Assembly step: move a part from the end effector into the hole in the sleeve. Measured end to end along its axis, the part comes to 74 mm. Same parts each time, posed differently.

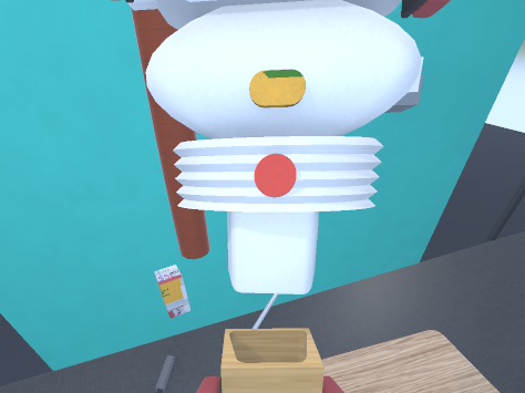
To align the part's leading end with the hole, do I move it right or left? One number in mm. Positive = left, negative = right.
+0.1
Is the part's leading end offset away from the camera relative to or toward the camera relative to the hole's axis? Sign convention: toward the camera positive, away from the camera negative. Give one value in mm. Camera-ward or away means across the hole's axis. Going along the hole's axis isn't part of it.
+2.5
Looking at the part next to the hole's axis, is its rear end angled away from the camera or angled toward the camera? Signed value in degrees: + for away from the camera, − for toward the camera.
+0.5

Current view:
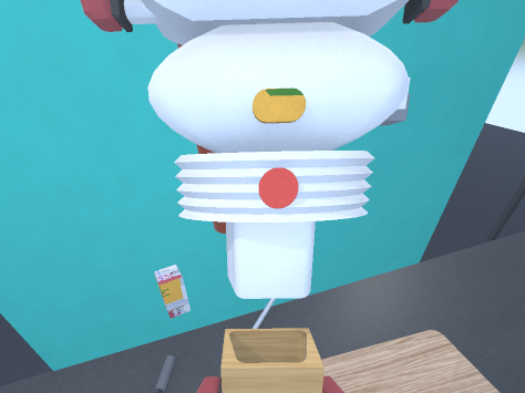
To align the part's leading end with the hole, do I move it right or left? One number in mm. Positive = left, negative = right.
0.0
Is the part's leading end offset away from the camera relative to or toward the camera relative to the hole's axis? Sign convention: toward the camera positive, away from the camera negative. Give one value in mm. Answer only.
0.0
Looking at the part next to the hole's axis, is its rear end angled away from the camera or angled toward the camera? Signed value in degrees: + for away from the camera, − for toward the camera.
0.0

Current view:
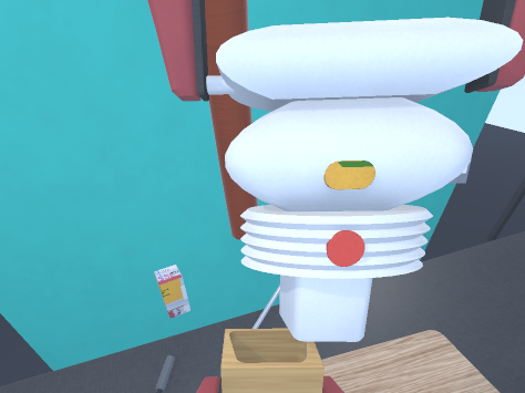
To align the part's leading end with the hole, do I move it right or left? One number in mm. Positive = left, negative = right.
+15.9
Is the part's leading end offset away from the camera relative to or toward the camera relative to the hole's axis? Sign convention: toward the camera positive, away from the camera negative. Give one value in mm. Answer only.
-3.6
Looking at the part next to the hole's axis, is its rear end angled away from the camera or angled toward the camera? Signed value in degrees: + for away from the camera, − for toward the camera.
0.0

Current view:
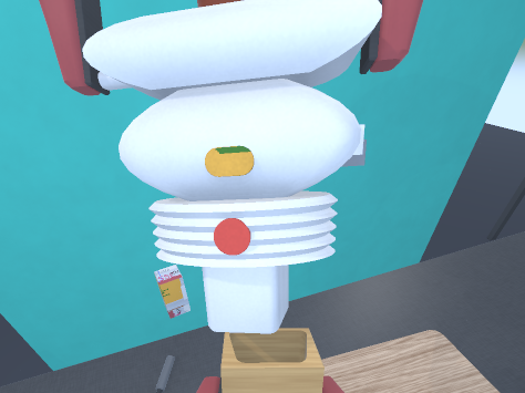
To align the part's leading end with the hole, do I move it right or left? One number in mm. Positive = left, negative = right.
-7.2

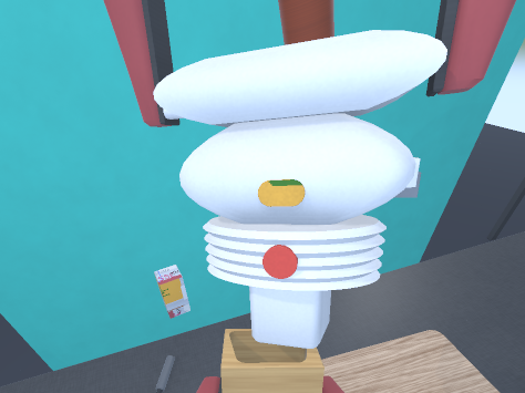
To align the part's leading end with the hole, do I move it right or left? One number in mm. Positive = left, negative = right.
+5.6
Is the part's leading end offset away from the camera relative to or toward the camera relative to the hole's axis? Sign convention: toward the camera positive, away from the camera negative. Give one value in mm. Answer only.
-4.1
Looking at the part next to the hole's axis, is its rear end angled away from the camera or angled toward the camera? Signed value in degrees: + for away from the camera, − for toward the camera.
-2.8

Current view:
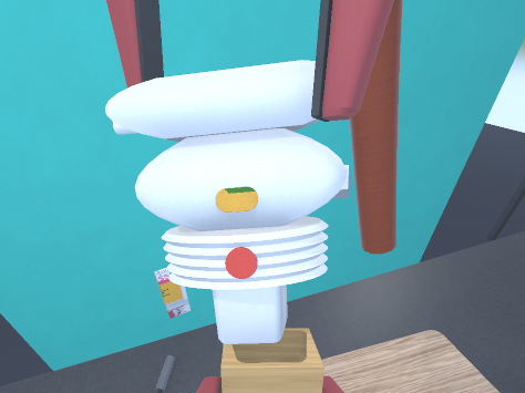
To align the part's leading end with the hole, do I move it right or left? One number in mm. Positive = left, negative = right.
-6.0
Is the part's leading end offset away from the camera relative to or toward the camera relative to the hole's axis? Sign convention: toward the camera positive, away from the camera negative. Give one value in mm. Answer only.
-7.2
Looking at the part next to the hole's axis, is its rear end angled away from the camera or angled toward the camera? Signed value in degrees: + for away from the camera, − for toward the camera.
-0.5
